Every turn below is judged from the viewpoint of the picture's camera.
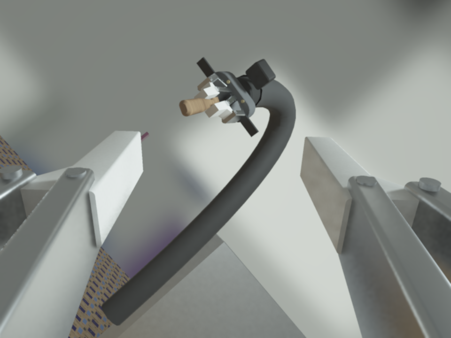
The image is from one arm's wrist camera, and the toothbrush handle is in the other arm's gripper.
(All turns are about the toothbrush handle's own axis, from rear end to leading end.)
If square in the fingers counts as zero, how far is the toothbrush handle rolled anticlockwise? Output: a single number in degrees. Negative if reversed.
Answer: -18
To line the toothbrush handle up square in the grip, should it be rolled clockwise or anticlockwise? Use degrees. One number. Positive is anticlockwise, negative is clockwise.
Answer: +18
